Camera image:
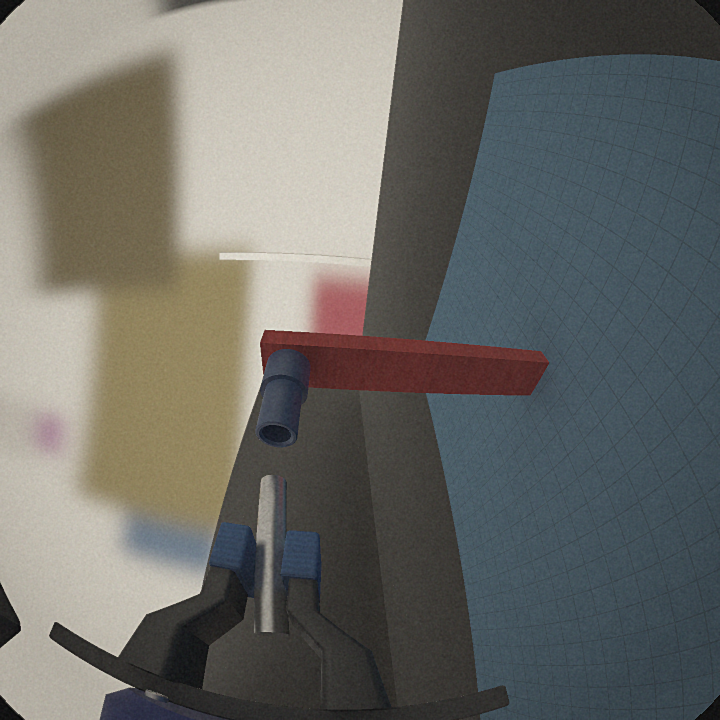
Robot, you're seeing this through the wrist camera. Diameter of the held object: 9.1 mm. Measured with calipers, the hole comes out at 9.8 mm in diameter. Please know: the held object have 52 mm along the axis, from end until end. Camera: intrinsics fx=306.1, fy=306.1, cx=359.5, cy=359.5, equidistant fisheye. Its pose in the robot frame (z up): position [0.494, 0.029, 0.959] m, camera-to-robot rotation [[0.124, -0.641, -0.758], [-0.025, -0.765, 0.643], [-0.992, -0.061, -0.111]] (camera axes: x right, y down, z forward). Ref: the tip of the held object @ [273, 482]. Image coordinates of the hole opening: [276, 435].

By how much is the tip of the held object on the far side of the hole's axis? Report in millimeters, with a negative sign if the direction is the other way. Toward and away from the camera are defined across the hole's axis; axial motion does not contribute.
14.6
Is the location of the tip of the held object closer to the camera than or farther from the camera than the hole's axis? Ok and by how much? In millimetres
Farther, 14.6 mm
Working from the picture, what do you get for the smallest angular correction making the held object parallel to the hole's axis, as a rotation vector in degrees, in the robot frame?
[-4, -1, -8]
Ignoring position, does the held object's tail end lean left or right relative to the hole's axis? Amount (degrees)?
Right, 3 degrees
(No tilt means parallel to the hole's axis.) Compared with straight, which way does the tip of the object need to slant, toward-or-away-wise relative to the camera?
Toward the camera
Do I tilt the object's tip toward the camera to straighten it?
Yes.
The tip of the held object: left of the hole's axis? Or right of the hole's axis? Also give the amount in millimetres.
Right, 1.5 mm
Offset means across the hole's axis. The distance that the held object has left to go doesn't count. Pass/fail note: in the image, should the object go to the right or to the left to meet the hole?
To the left
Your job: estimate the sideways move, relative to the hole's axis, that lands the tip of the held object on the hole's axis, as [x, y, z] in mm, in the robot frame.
[14.4, 2.8, -1.0]
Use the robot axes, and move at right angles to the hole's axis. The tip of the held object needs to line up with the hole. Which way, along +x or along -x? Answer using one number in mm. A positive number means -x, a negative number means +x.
-14.4
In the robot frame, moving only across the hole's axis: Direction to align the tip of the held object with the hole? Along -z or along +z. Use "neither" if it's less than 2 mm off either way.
neither
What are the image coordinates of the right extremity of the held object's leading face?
[286, 484]
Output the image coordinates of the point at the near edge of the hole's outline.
[277, 427]
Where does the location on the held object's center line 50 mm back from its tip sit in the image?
[271, 626]
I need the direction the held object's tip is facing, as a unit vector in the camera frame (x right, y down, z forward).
[-0.14, -0.51, 0.85]
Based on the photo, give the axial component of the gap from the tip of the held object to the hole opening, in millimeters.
9.8 mm
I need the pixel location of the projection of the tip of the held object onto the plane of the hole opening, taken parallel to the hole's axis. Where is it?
[277, 459]
